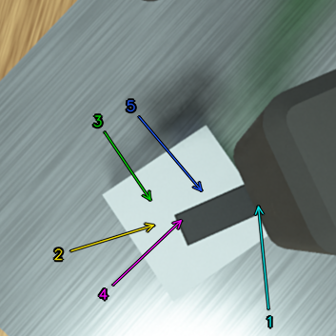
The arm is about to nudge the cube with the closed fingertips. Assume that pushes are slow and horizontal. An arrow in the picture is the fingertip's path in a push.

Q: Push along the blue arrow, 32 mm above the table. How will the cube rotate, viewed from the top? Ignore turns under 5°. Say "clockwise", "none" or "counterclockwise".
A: clockwise
